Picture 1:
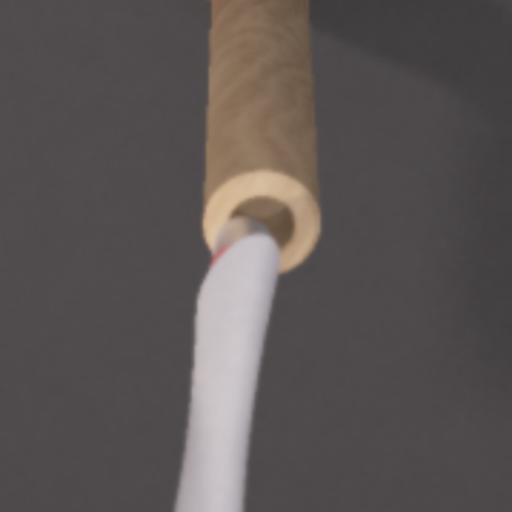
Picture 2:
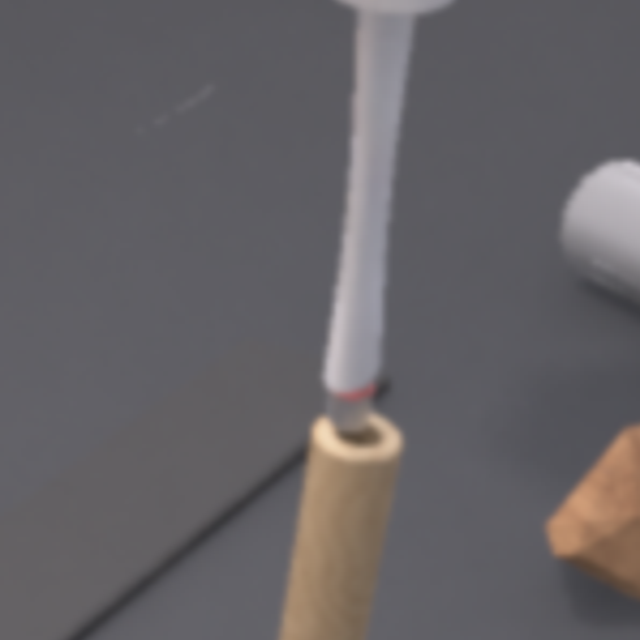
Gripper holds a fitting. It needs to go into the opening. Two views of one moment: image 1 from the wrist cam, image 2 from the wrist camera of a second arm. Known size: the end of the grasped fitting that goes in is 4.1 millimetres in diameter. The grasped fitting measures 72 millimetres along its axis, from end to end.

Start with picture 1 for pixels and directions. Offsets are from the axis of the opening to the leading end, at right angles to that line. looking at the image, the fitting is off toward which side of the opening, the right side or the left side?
the left side
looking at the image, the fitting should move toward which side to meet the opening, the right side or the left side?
the right side
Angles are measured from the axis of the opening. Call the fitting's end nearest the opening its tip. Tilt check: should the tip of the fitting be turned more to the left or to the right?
left
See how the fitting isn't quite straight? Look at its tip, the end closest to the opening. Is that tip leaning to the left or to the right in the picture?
Right
